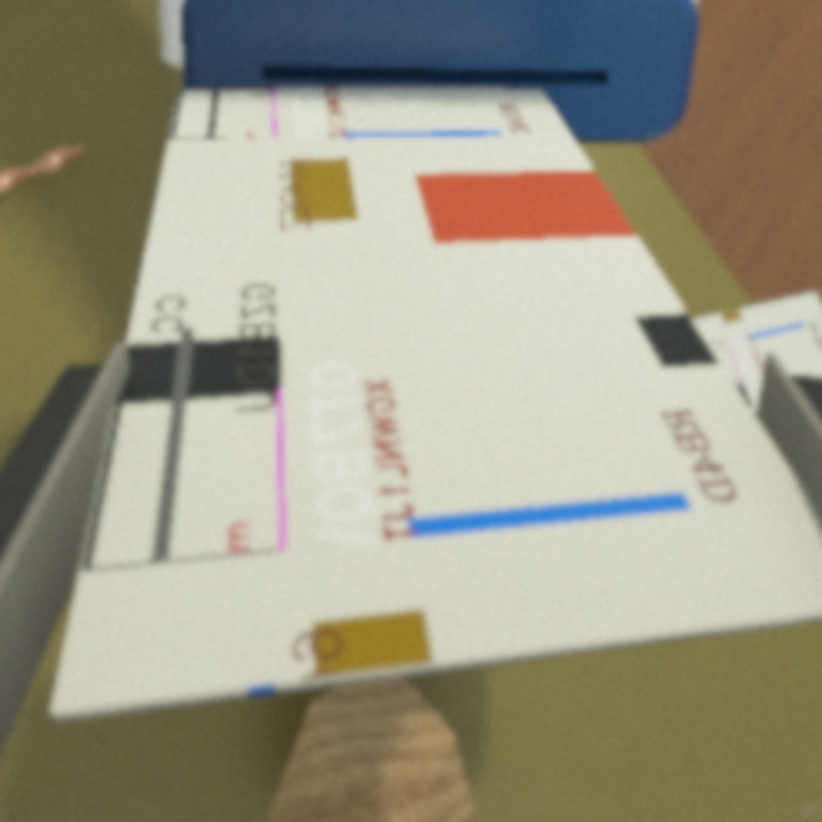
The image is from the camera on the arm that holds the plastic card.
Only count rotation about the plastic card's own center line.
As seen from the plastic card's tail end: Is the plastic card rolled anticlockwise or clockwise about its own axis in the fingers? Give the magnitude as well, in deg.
2 degrees clockwise
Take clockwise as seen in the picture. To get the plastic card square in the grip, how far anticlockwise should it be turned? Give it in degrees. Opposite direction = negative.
2
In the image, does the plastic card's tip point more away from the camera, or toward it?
Away
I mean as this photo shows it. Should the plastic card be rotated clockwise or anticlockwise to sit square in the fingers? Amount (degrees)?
2 degrees anticlockwise
